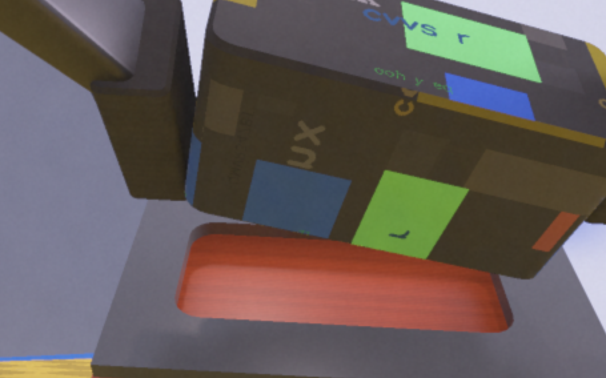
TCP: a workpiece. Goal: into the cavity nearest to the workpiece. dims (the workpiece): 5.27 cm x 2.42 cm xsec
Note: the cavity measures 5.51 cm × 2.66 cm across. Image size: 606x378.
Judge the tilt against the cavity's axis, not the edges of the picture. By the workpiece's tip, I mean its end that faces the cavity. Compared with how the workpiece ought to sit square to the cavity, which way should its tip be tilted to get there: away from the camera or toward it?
Toward it

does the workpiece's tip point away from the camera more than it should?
yes

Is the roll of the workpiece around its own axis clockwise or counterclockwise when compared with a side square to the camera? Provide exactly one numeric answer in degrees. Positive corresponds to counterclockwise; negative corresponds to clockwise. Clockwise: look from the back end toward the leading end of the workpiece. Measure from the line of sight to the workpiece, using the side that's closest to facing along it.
17

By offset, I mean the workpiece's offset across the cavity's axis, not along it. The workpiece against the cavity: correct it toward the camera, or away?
away

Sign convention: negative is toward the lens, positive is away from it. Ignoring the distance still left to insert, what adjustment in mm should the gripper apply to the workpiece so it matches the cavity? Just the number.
1.4

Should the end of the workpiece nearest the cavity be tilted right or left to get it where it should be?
right

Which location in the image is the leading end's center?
(366, 193)

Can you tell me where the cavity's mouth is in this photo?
(342, 272)

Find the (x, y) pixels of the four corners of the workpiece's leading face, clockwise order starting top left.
(207, 109), (509, 180), (534, 282), (186, 209)

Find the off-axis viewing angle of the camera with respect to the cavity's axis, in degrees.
52

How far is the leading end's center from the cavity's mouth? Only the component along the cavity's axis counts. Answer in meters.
0.0166 m

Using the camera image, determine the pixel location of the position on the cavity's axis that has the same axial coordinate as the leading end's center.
(354, 186)

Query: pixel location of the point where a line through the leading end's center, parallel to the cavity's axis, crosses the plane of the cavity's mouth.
(352, 279)
